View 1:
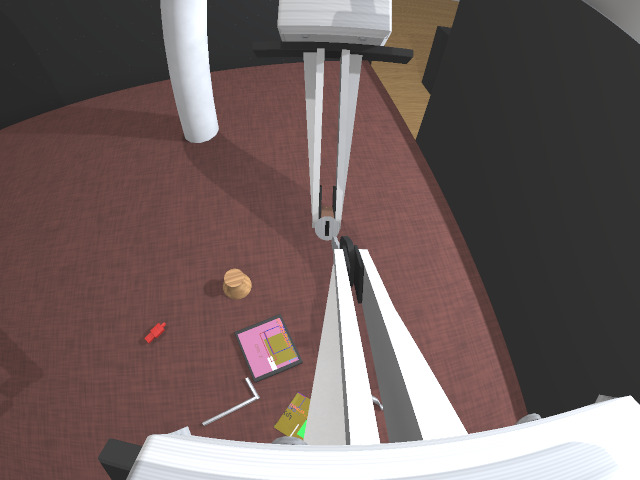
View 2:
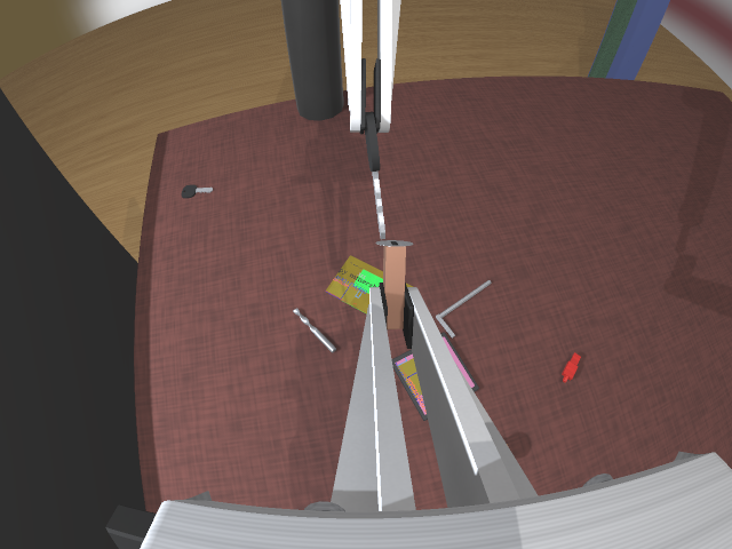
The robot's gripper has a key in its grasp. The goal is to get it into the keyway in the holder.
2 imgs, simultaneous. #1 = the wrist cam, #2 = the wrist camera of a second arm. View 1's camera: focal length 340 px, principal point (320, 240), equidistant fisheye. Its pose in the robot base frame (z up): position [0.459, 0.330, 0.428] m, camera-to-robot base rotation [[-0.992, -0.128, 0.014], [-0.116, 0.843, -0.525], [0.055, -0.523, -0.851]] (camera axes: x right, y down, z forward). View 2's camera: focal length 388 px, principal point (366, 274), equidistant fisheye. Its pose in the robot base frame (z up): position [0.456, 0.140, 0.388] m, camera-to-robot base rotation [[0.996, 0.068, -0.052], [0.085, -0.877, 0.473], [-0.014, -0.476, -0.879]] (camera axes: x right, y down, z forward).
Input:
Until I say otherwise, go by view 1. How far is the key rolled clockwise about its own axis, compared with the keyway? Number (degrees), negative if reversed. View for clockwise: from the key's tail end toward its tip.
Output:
-2
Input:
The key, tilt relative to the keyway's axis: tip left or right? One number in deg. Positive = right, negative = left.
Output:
-8
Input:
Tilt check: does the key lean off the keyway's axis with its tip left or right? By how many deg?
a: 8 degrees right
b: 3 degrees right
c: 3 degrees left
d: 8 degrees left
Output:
d
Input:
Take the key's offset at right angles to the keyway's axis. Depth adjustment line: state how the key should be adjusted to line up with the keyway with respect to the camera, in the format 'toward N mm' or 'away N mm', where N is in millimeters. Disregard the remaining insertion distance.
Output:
toward 8 mm
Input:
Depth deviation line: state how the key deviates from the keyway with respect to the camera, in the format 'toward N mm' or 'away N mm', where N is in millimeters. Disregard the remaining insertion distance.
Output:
away 8 mm
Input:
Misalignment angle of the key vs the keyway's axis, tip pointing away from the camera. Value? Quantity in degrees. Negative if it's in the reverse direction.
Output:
1
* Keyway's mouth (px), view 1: (327, 228)
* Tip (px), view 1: (333, 241)
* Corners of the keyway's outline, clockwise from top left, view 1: (325, 220), (329, 221), (328, 235), (324, 235)
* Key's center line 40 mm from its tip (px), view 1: (347, 262)
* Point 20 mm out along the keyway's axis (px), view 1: (327, 237)
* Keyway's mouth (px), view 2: (394, 243)
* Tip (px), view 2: (383, 238)
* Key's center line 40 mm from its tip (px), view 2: (370, 137)
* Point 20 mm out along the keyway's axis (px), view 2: (395, 190)
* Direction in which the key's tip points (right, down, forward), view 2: [0.12, 0.95, 0.27]
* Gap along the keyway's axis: 1 mm
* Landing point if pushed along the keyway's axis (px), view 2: (383, 240)
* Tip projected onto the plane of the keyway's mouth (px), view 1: (333, 241)
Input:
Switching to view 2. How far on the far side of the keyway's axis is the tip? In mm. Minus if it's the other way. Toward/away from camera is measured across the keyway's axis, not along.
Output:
7
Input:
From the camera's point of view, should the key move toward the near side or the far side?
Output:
Toward the near side.
